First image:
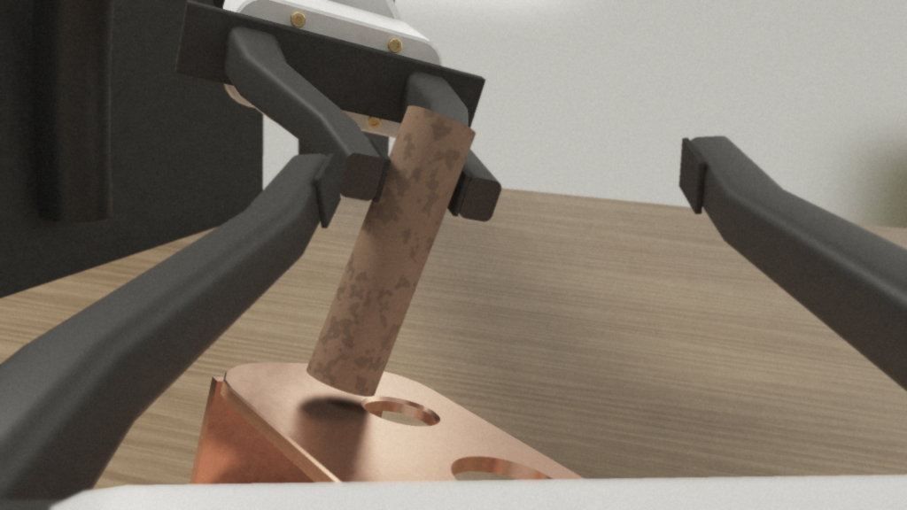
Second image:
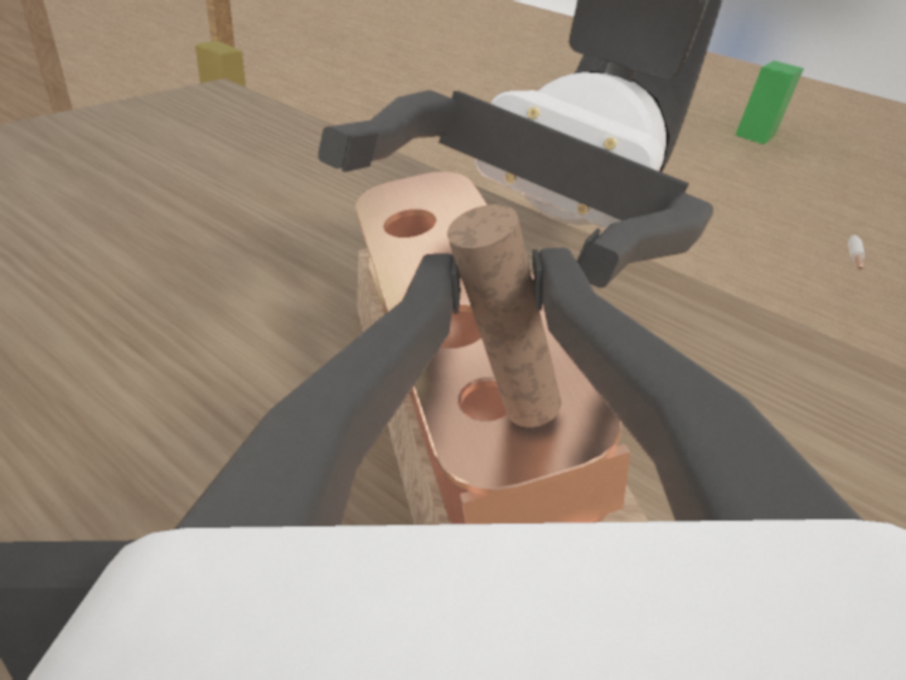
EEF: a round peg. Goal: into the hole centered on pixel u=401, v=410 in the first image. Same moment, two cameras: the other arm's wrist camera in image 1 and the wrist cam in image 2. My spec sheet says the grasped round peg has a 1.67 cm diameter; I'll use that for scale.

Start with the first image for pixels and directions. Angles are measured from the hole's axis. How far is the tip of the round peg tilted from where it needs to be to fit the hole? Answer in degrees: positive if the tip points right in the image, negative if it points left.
-8.0°
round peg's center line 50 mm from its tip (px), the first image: (419, 179)
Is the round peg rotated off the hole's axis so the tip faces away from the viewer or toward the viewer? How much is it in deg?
toward, 4.4°
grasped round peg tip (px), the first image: (340, 381)
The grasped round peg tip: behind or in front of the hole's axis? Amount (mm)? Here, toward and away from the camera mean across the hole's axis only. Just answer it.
behind, 1.2 mm
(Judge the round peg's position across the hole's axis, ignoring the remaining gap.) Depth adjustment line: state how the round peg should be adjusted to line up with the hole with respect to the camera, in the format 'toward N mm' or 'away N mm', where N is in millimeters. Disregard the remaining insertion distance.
toward 1.2 mm
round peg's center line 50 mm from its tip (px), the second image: (495, 274)
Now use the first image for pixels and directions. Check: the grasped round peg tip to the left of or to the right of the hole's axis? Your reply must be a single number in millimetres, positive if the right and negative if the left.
-15.0
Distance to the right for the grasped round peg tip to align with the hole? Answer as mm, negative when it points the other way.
+15.0
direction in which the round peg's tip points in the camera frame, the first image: [-0.36, 0.93, 0.01]
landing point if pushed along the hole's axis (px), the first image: (337, 395)
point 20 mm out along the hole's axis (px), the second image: (482, 351)
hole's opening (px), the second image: (487, 398)
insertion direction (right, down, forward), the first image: [-0.23, 0.97, 0.09]
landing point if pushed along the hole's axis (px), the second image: (533, 411)
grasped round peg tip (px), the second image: (533, 404)
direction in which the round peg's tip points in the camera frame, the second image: [0.27, 0.70, 0.66]
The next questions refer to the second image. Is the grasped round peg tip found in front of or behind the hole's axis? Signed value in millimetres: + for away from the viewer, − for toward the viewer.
-6.6
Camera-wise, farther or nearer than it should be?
Nearer
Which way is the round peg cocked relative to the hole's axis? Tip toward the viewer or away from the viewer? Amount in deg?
away, 1.2°
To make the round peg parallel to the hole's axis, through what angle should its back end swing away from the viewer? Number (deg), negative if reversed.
+1.2
